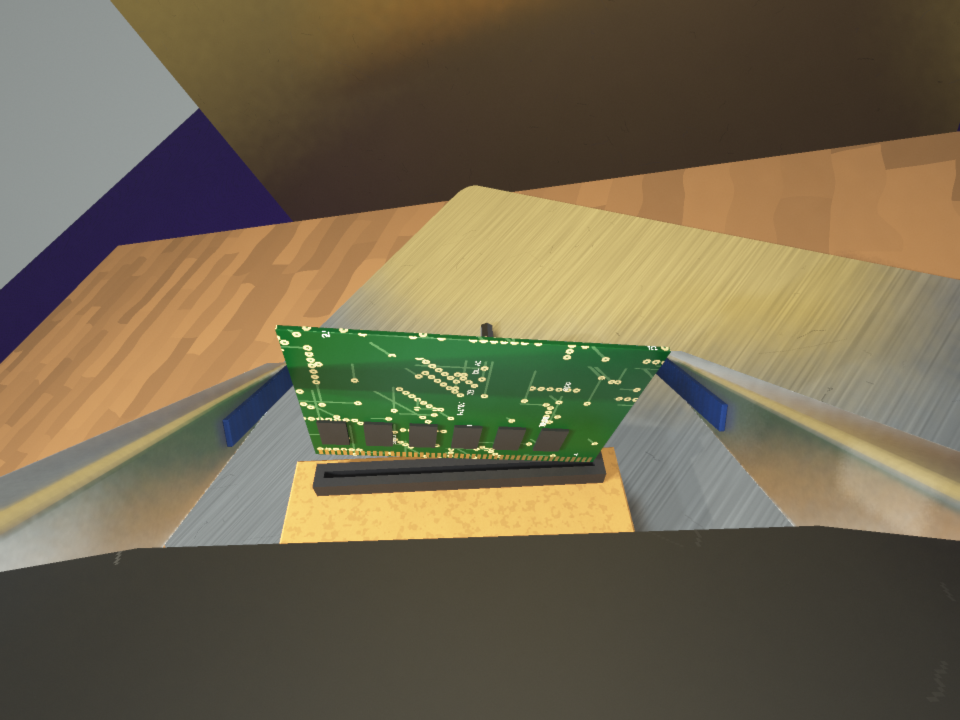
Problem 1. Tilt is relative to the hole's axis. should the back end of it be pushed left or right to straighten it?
left

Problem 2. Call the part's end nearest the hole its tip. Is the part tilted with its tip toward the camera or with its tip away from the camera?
It's tilted 6.1° with its tip away from the camera.

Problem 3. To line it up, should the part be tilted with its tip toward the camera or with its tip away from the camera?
Tilt it 6.1° with its tip toward the camera.
